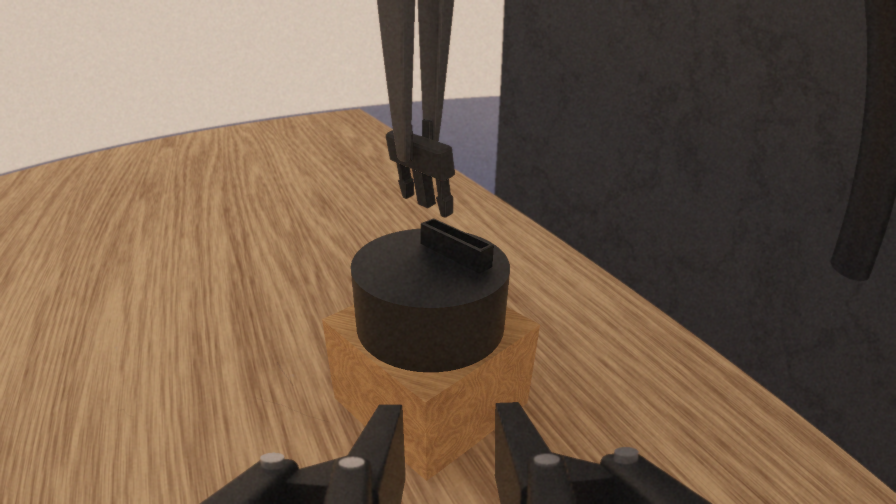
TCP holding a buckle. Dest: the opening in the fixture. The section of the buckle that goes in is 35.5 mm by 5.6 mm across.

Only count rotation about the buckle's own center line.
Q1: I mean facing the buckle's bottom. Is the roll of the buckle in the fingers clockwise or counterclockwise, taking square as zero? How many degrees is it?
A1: Counterclockwise, 3°
